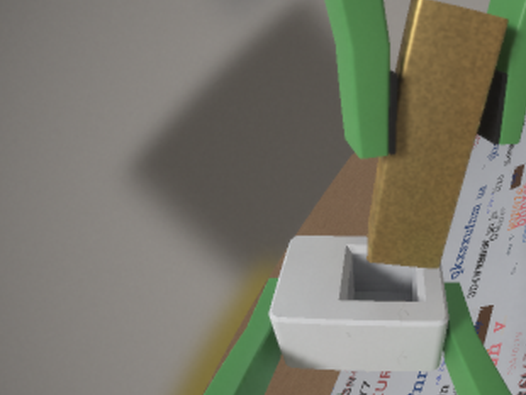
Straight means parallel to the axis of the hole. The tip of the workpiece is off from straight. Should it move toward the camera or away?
away
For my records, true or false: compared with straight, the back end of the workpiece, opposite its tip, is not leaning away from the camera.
False
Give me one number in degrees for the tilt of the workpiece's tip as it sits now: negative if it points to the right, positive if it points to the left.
+7°
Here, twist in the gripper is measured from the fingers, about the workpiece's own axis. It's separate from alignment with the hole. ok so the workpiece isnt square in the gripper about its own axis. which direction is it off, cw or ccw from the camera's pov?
cw
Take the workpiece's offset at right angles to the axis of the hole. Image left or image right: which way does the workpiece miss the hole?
Image right
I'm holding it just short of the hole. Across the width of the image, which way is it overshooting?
To the right.
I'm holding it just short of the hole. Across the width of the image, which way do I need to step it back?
To the left.
